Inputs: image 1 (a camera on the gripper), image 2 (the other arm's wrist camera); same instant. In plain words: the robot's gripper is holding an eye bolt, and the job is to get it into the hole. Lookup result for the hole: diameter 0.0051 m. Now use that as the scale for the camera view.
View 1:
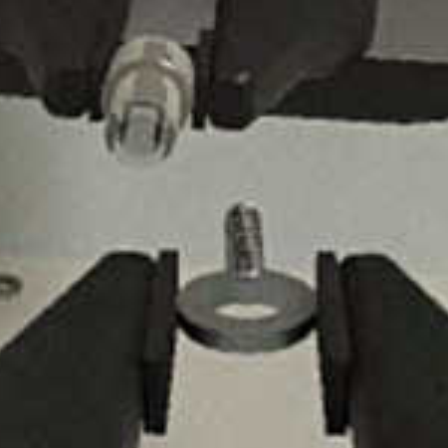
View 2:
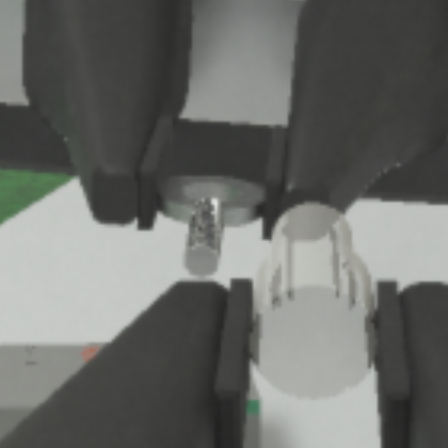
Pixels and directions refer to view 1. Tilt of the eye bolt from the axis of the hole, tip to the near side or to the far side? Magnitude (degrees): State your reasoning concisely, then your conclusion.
If it were straight, the eye bolt would be seen about 22° from end-on
It's seen about 25° from end-on
Its tail end leans 25 - 22 = 3° to the far side, so its tip points to the near side
Answer: 3 degrees to the near side

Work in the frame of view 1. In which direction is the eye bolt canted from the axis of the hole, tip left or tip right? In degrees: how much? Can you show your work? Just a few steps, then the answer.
Tip at (242, 218)
20 mm back along its center line: (246, 304)
If it were straight, that would be at (244, 296)
The difference has a component of 2.5 px right
At about 10.47 px/mm, that's 2.5 / 10.47 = 0.2 mm
Its tail end leans asin(0.2 / 20) = 1° that way, so its tip points left
Answer: 1 degree left

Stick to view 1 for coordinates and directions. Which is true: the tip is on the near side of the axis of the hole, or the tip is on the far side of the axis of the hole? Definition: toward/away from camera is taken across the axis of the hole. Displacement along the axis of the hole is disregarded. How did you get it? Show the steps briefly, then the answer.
View 1: tip at (242, 218), hole at (140, 135)
View 2: tip at (201, 261), hole at (312, 240)
Let g be the gap along the axis, d the offset away from view 1's camera, and s the offset to the right in view 1
s ≈ 12.0 mm
In view 1 it looks 6.9 mm out along the axis: 0.33 g + 0.94 d - 0.11 s = 6.9
In view 2 it looks -2.2 mm out along the axis: 0.37 g - 0.93 d + 0.02 s = -2.2
Solving: g = 8.2 mm, d = 5.9 mm
Answer: Far side
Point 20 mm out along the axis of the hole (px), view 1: (128, 199)
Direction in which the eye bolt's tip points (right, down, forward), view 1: [-0.02, -0.22, 0.97]
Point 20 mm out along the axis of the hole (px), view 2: (311, 175)
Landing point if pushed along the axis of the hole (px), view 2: (195, 292)
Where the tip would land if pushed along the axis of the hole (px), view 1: (241, 191)

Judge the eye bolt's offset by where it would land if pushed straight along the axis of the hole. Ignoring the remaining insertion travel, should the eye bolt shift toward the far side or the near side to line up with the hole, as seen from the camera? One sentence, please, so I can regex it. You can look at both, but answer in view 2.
It should shift toward the near side.

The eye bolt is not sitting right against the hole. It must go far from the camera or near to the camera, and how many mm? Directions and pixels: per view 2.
Near to the camera, by 6.9 mm.
